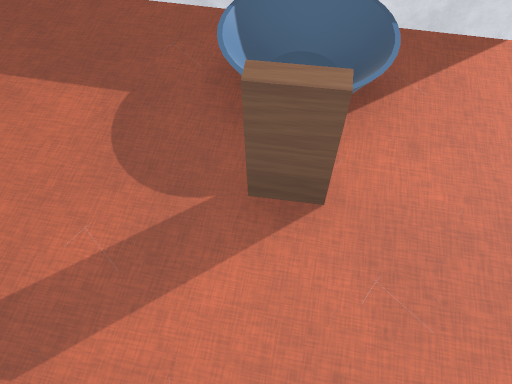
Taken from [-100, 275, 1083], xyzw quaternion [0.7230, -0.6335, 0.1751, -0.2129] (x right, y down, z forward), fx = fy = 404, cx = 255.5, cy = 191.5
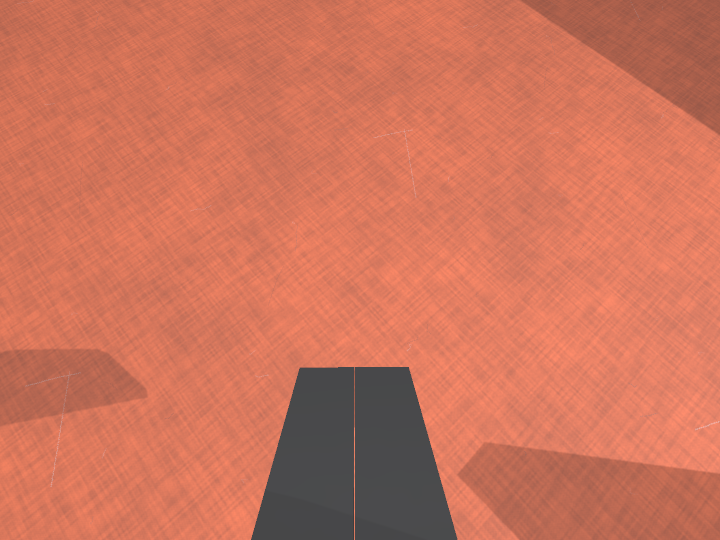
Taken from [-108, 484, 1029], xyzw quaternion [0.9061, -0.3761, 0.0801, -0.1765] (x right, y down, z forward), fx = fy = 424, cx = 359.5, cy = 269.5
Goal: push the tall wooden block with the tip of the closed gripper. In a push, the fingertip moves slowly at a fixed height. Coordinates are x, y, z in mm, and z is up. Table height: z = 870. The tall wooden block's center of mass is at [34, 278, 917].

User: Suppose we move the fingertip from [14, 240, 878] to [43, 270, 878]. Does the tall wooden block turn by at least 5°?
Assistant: Yes.
